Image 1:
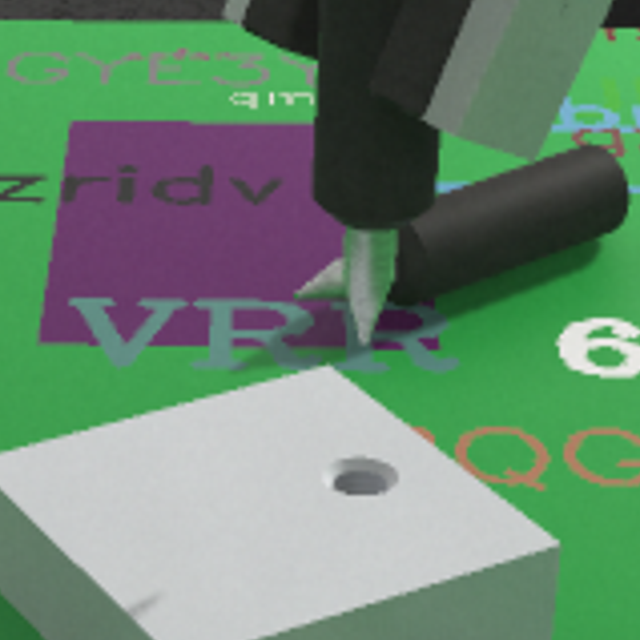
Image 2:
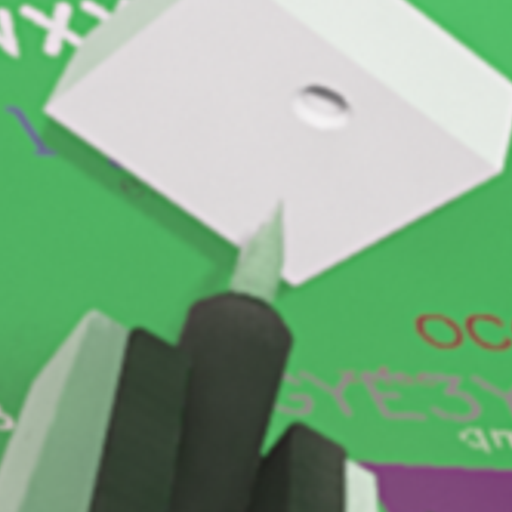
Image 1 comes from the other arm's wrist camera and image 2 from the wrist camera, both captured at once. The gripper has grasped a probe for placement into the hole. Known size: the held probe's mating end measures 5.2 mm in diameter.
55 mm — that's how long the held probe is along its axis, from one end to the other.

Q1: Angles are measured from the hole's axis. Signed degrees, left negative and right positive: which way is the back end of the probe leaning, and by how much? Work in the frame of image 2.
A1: +2°

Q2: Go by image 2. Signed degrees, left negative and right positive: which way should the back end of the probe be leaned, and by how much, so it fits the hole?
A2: -2°

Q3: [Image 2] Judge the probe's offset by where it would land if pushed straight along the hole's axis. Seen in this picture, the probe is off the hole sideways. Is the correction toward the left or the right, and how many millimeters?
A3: Toward the right, 1 mm

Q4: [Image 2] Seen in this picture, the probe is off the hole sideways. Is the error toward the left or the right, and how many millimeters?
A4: Toward the left, 1 mm

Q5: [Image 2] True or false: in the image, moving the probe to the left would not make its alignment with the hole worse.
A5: False

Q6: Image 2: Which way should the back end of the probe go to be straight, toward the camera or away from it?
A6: Toward the camera, by 2°.

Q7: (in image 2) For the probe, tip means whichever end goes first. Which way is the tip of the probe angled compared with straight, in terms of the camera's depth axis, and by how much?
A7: Toward the camera, 2°

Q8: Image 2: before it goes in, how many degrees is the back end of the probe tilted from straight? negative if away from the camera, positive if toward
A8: -2°
